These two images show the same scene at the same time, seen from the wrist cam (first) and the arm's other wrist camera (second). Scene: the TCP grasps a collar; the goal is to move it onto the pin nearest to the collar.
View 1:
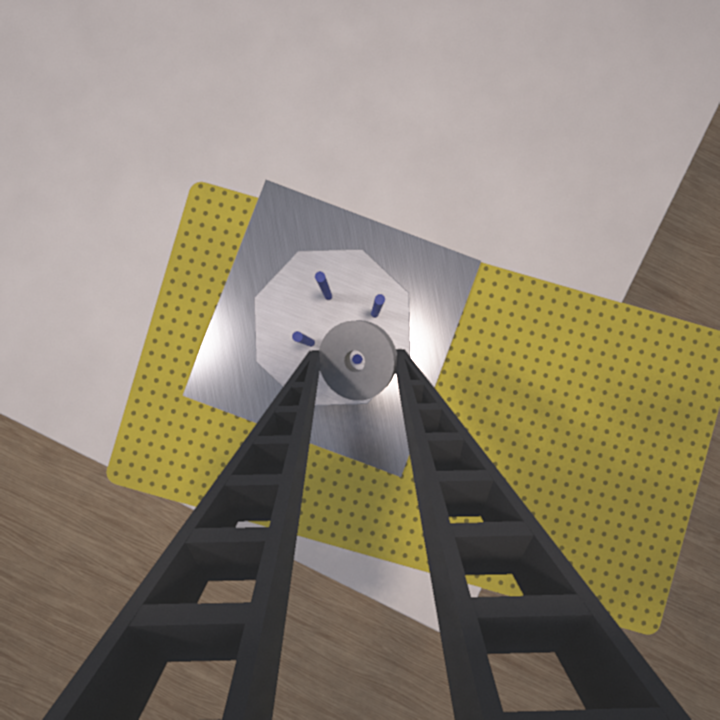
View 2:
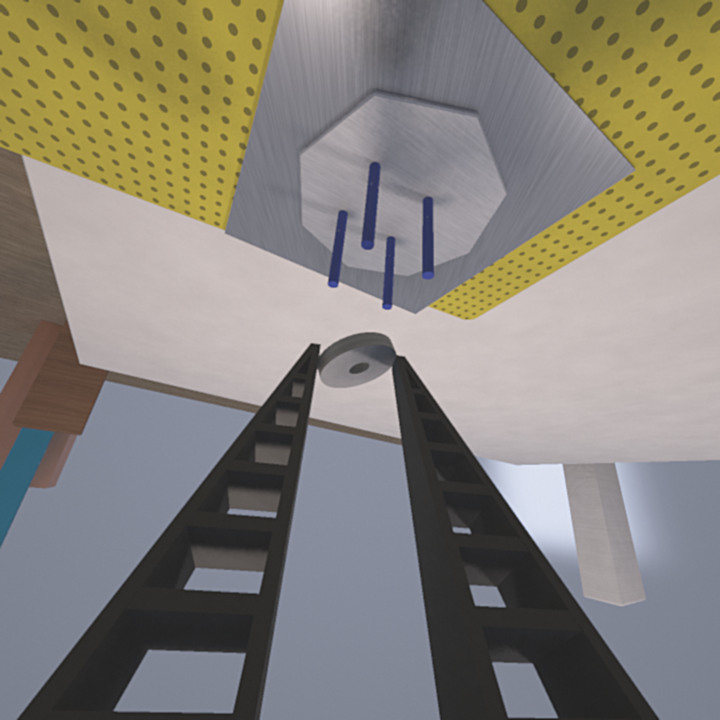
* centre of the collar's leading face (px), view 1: (359, 359)
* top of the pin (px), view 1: (357, 359)
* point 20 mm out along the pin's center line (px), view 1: (357, 358)
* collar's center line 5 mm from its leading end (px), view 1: (355, 360)
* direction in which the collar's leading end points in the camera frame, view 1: [0.35, -0.15, 0.93]
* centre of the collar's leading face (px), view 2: (354, 355)
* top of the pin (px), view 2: (367, 245)
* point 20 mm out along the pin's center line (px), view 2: (364, 276)
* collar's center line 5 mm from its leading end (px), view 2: (358, 365)
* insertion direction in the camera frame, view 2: [0.08, -0.91, 0.40]
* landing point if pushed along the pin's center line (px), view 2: (365, 243)
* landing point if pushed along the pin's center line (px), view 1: (359, 360)

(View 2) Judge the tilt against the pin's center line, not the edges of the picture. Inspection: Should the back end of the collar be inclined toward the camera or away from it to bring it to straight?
The back end should be inclined 7° away from the camera.

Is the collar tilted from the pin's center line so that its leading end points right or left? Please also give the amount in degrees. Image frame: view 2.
22 deg left

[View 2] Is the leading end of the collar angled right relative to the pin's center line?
no

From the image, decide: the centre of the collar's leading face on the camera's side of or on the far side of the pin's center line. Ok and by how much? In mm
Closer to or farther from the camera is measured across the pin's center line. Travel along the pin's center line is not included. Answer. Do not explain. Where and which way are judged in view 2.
0.9 mm to the camera's side

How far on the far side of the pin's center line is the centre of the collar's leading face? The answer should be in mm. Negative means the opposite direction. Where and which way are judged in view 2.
-0.9

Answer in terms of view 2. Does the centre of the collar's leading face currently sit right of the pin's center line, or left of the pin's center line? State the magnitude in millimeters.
0.9 mm left

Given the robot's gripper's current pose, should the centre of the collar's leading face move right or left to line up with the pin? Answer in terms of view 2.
right

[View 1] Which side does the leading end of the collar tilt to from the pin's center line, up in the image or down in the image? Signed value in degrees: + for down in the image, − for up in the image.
-9

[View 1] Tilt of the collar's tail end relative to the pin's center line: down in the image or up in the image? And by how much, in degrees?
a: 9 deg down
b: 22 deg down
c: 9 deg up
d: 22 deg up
a
